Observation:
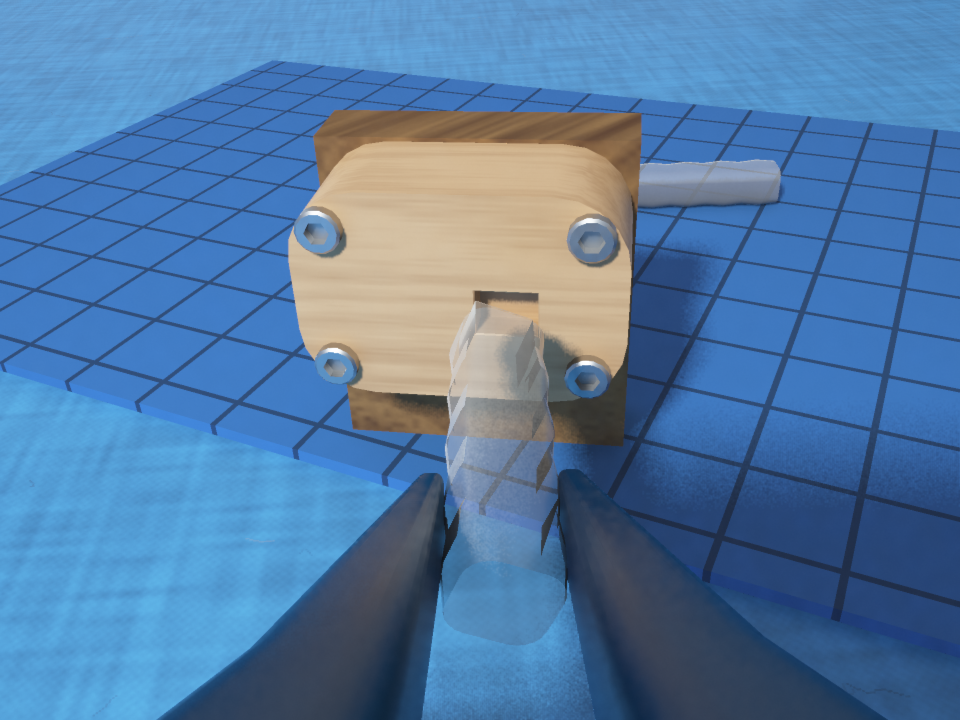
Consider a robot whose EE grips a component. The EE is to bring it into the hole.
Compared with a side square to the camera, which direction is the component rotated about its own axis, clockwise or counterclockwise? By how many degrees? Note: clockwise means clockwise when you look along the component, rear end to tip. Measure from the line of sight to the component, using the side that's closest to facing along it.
Clockwise, 23°
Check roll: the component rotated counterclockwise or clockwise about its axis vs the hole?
Clockwise
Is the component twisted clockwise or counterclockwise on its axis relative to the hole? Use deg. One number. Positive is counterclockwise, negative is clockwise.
-23
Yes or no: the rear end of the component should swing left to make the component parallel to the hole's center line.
Yes
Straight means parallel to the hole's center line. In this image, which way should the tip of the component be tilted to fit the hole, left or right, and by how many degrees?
Right, 8 degrees
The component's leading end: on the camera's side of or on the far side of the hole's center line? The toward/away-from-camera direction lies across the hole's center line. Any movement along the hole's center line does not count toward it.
Camera's side
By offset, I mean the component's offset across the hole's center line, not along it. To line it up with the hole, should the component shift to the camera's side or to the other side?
the other side
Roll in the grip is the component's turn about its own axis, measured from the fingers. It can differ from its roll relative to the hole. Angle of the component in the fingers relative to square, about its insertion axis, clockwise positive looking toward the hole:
+23°
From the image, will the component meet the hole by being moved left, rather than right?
No
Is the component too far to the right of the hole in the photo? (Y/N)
N
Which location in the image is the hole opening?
(506, 314)
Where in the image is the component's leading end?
(495, 327)
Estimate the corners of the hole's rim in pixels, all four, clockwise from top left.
(474, 291), (538, 294), (538, 336), (475, 333)
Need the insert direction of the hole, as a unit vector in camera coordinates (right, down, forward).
[0.15, -0.54, 0.83]
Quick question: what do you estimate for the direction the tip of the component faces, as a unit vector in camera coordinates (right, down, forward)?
[0.01, -0.55, 0.84]
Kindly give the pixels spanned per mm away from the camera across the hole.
5.9
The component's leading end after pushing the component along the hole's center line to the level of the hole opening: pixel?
(505, 286)
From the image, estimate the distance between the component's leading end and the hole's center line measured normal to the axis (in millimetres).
4.5 mm
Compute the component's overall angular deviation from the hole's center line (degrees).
8°
